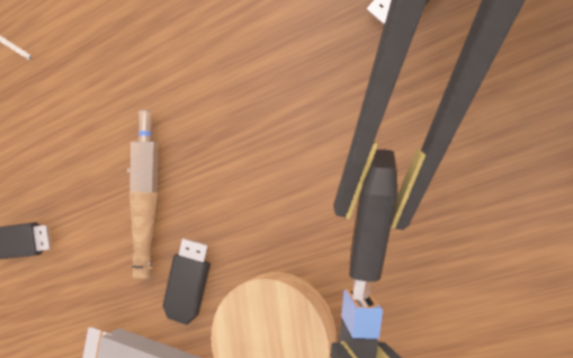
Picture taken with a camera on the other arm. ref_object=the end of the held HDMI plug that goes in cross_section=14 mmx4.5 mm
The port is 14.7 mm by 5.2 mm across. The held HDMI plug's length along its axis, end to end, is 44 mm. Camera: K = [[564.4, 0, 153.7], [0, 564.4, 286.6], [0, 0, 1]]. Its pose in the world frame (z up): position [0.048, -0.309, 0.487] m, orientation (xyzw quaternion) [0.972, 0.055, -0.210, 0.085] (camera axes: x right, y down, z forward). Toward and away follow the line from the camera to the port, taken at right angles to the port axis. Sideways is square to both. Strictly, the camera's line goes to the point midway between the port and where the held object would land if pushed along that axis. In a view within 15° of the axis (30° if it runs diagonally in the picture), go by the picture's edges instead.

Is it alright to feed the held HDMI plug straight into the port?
No. Swing the held HDMI plug's tail end 3° left and 17° to the far side, pivoting on its leading end. Turn it 12° counterclockwise, as seen from its tail end. Move the held HDMI plug 0.9 mm right and 3.2 mm to the far side. Then guide it straight in.
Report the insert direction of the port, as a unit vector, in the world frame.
[0.01, -0.98, -0.17]
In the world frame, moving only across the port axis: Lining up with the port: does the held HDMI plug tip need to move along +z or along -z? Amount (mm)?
-z, 3.2 mm
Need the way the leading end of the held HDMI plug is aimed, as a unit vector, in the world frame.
[-0.05, -0.89, -0.45]
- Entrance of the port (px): (362, 298)
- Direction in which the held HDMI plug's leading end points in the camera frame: [0.08, 0.80, 0.60]
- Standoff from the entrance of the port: 4.9 mm
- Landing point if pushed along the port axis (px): (359, 301)
